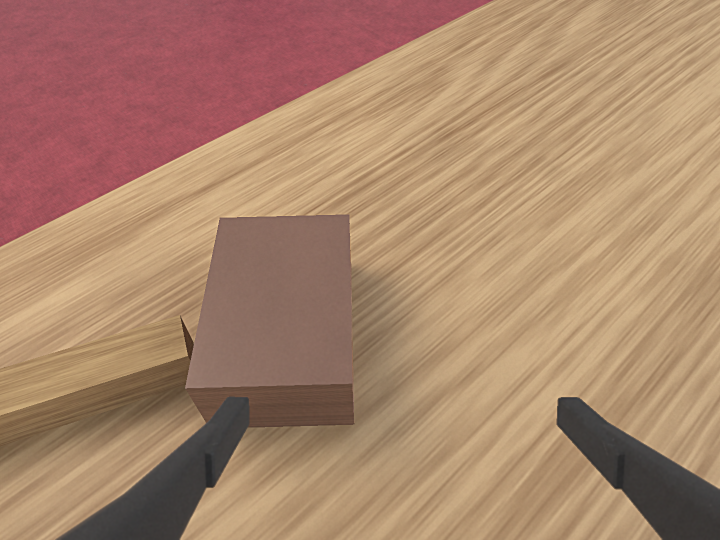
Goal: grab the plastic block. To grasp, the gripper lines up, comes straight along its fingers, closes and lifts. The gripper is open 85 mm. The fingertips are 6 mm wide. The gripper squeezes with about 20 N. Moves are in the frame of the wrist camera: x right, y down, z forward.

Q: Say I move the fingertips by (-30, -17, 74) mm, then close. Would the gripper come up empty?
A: Yes

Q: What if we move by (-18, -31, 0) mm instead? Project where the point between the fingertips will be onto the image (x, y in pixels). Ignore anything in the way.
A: (336, 299)

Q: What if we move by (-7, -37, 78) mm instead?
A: (370, 275)

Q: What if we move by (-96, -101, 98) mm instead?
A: (178, 137)

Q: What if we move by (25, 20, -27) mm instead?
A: (524, 531)

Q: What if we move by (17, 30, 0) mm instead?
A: (464, 520)

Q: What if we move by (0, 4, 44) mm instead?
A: (392, 389)

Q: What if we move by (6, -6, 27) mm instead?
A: (413, 370)

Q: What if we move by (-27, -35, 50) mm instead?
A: (320, 280)
